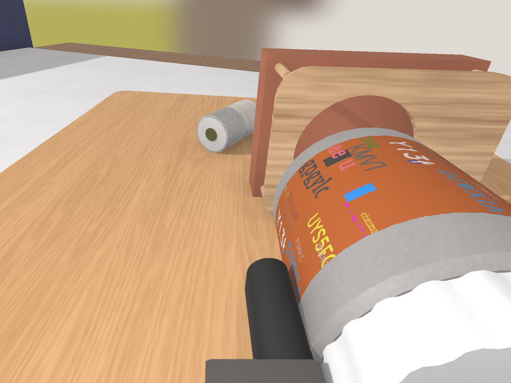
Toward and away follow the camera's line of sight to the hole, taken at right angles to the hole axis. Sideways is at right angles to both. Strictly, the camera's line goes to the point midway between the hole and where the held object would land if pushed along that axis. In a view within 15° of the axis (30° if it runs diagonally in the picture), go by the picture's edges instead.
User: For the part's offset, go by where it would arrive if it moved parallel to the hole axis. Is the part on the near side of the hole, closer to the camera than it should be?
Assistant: Yes
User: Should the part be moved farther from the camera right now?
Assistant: Yes
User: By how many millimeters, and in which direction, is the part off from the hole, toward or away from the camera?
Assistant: 15.5 mm toward the camera
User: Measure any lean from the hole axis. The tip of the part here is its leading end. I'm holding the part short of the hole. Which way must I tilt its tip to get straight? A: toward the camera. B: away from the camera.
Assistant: A
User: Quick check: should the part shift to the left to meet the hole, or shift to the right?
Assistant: It should shift to the right.
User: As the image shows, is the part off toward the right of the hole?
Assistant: No
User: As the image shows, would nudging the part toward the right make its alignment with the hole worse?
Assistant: No
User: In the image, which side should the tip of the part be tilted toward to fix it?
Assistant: Left
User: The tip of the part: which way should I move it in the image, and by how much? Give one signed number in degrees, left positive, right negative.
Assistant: 2°
